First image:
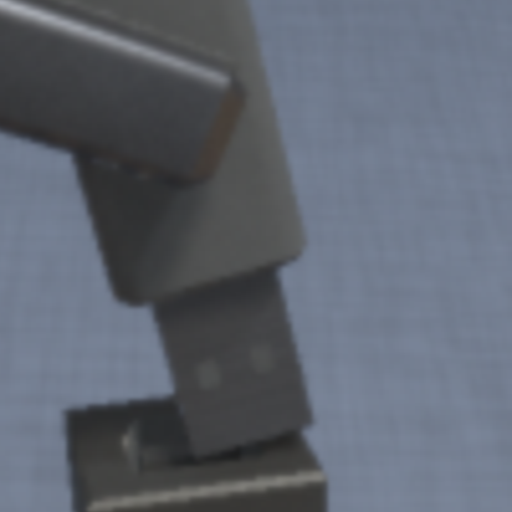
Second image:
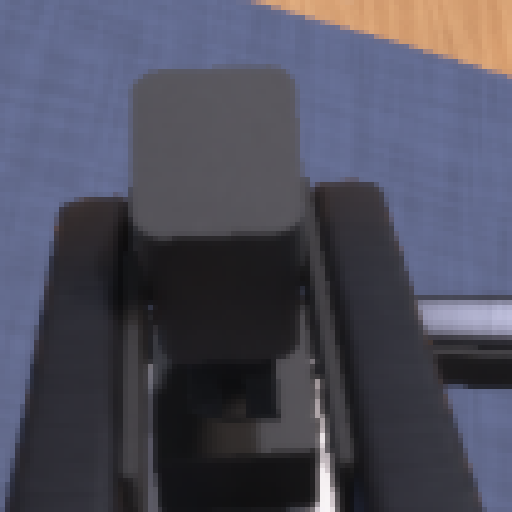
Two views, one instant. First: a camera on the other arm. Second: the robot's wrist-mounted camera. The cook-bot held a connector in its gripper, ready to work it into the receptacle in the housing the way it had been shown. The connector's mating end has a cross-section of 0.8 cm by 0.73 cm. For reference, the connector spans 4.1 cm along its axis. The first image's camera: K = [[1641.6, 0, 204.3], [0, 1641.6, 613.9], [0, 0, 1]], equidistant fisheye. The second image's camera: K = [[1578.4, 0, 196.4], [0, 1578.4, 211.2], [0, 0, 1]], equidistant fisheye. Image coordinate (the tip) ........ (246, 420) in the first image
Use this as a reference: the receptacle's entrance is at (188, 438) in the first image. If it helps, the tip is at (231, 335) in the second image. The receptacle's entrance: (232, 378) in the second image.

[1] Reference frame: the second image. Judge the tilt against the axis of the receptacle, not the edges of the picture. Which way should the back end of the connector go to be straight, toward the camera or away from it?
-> Away from the camera, by 10.9°.

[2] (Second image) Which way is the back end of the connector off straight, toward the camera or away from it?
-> Toward the camera, by 10.9°.

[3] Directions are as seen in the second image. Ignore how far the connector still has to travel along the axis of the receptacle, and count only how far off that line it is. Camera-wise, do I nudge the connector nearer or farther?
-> nearer

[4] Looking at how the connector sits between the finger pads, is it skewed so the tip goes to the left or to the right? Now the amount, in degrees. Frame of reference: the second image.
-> 0.5° right
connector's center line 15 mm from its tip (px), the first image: (191, 213)
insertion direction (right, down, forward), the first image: [0.05, 0.84, 0.55]
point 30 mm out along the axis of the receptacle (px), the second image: (221, 190)
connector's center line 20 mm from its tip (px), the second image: (224, 258)
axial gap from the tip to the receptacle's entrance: 0.9 mm
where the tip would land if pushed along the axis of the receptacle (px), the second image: (231, 339)
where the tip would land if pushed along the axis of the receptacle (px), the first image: (246, 431)

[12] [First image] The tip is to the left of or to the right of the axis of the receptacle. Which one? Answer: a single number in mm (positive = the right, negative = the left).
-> 3.8

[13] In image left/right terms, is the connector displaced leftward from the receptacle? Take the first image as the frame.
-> No
